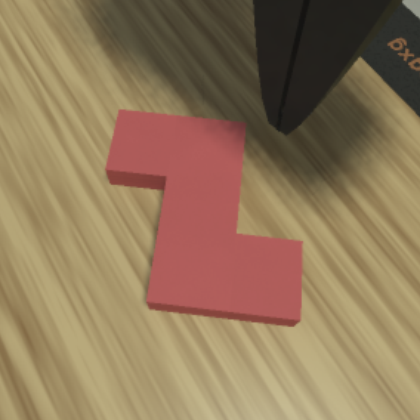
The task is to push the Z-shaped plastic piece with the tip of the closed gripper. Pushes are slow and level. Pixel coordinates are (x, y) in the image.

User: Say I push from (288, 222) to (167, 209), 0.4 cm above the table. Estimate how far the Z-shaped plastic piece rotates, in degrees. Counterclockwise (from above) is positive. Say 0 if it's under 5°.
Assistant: 0

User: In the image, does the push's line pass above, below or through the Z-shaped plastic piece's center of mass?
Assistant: Through it

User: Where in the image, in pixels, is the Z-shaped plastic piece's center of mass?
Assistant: (200, 210)

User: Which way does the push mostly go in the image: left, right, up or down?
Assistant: left
